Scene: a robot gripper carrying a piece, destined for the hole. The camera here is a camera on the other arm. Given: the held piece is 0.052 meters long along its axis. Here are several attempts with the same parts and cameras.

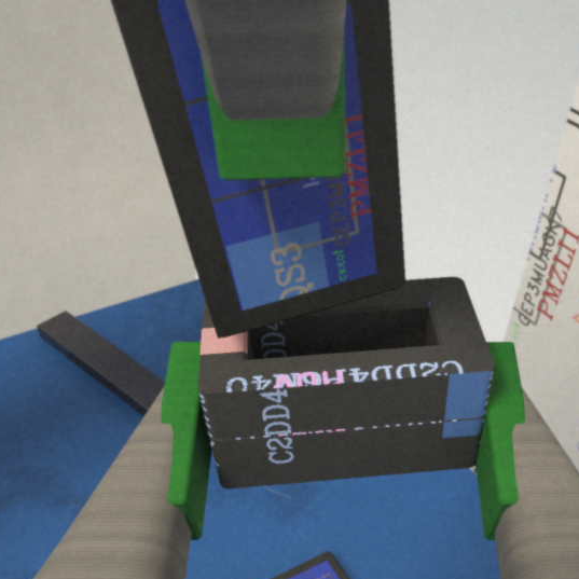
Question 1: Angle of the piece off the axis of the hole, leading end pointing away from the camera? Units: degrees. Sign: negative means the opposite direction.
+1

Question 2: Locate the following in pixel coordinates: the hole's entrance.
(341, 329)

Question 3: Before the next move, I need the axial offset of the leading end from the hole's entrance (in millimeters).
6.9

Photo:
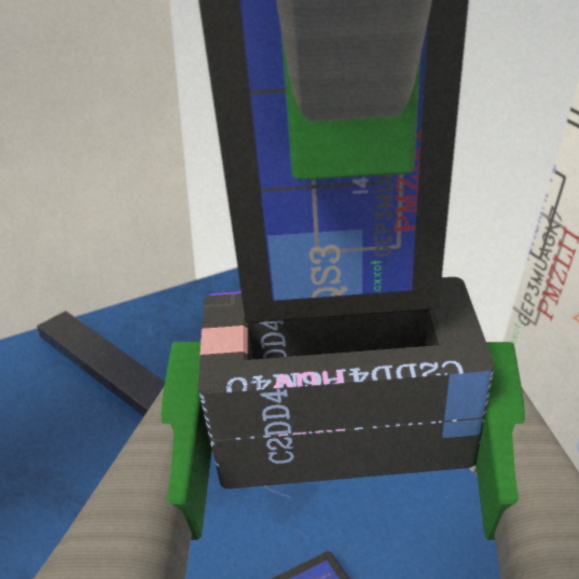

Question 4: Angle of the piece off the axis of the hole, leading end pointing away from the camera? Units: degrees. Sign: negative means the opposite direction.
0

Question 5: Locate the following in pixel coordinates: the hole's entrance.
(341, 329)

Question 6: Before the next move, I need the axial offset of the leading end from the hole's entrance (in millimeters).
5.6

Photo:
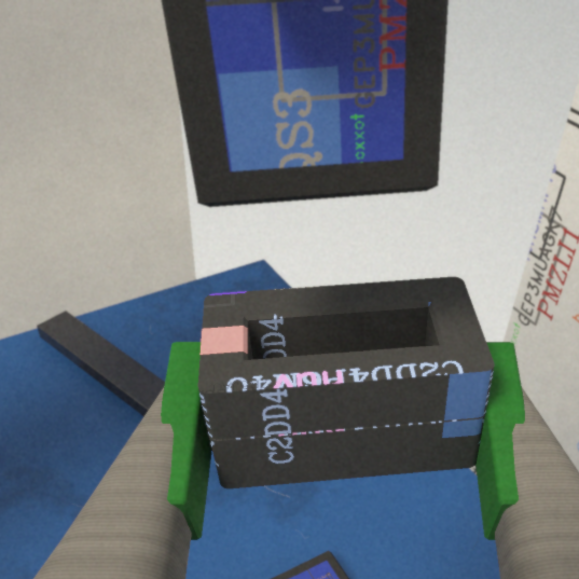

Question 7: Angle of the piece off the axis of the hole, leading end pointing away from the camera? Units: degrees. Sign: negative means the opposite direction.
-4

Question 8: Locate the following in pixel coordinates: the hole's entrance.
(341, 329)

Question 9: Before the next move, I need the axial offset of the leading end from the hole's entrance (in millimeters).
29.3
